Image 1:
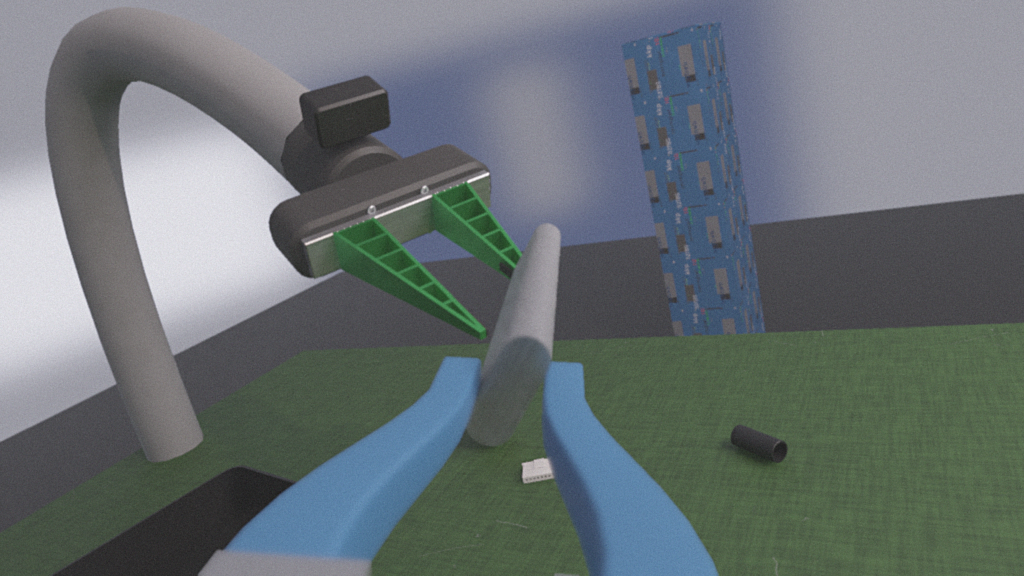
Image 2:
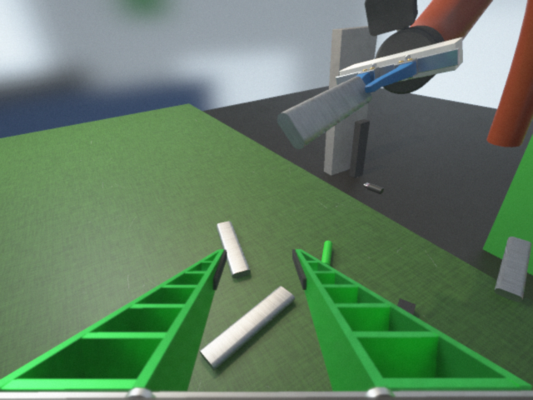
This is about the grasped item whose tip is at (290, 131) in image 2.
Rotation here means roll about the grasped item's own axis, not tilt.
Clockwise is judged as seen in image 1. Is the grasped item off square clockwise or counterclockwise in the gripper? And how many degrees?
25° clockwise
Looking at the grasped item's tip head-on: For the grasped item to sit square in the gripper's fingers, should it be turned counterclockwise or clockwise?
Clockwise
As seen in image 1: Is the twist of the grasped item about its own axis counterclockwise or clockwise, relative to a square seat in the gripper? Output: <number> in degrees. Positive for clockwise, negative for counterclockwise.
25
